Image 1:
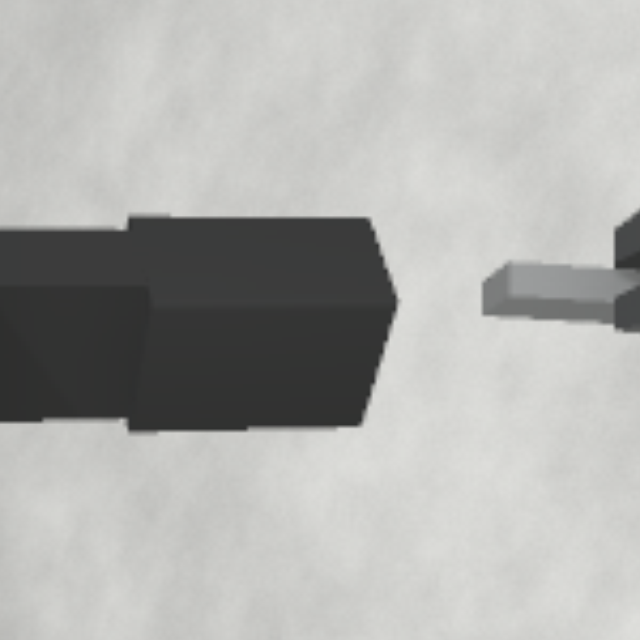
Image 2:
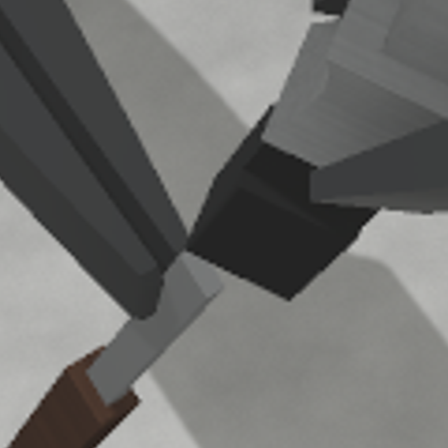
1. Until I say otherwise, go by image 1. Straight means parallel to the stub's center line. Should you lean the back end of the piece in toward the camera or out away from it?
away
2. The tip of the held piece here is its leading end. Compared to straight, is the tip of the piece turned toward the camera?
No
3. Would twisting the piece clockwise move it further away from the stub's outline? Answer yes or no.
No
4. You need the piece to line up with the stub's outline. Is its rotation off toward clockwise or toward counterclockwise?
It's off toward counterclockwise.
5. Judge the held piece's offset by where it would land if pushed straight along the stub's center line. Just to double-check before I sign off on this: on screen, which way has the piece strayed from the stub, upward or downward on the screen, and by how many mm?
Downward, 3.6 mm
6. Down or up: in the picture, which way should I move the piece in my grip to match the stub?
up
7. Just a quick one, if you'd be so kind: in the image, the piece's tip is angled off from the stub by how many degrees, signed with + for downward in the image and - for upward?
-4°
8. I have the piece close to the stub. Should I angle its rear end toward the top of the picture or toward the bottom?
Top
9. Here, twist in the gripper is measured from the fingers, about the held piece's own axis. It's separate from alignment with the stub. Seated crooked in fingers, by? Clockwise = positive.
+24°
